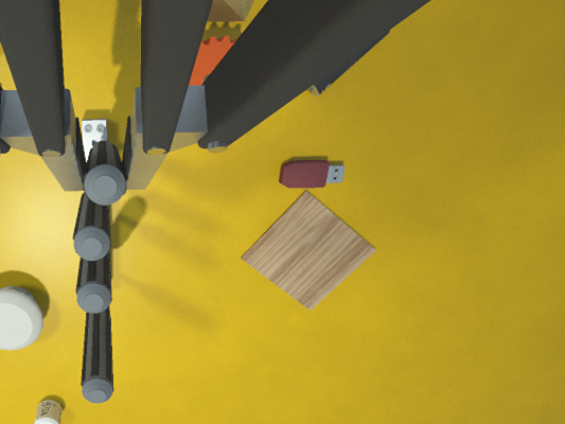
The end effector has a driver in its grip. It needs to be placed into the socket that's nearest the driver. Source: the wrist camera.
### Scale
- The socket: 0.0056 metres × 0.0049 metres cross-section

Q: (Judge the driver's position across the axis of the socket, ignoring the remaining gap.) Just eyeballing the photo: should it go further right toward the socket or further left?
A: It should go further left.
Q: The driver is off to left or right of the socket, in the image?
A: Right
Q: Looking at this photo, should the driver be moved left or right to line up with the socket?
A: It should be moved left.
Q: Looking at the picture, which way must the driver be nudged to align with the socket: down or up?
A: Down
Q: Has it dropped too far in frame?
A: No
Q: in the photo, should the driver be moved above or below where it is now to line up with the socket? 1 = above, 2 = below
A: 2
